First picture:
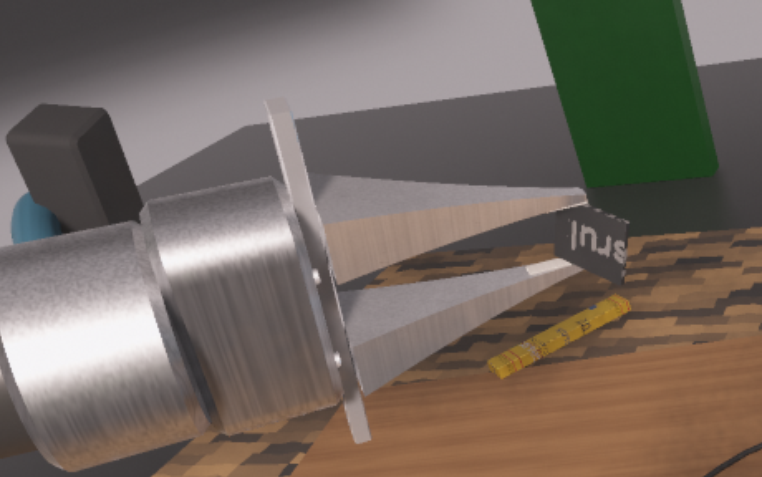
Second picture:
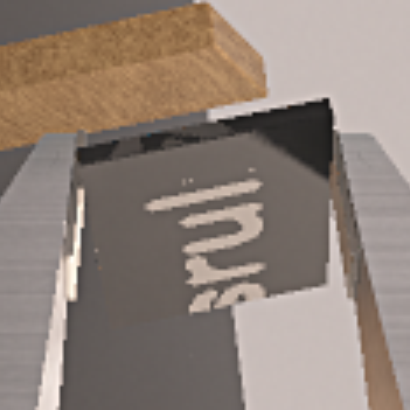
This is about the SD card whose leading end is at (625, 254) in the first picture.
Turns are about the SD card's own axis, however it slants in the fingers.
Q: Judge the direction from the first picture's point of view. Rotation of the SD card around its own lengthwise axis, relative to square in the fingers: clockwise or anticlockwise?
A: Clockwise

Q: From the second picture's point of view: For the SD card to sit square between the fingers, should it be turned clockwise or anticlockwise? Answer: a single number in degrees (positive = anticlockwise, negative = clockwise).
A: -11

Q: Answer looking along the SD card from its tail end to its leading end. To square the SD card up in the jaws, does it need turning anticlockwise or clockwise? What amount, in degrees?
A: 11° clockwise

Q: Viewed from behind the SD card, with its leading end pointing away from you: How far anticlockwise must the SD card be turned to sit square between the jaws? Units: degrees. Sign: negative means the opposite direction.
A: -11
